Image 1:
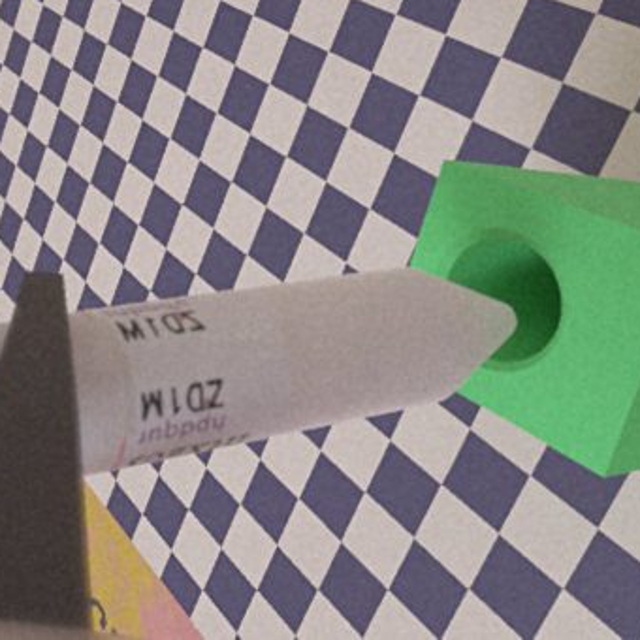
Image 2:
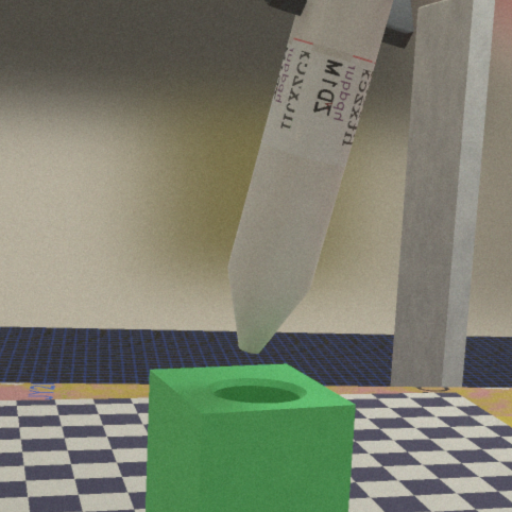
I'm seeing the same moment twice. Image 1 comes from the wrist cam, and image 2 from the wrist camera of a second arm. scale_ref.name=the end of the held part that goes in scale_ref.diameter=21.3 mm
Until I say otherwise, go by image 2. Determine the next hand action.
Tilt the held part's rear end 12° left and 3° farther from the camera, pivoting on its tip. Shift the held part 2.4 mm right and 6.8 mm closer to the camera. Then guide it straight in.

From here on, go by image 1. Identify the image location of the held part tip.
(502, 318)

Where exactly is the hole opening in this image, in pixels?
(495, 299)

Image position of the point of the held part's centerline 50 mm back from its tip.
(250, 362)

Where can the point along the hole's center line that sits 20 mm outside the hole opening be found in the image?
(424, 299)

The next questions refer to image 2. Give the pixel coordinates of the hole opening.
(256, 390)

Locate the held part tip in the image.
(249, 349)

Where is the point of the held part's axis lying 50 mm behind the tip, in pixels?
(302, 158)

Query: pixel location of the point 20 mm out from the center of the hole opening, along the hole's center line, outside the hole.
(260, 311)

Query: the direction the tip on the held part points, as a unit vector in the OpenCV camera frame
[-0.28, 0.94, 0.22]

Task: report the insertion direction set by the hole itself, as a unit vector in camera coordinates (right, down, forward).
[-0.06, 0.98, 0.19]

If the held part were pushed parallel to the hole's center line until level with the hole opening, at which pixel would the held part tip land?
(247, 383)

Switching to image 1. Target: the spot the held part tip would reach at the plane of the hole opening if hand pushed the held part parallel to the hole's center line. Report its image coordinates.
(532, 317)
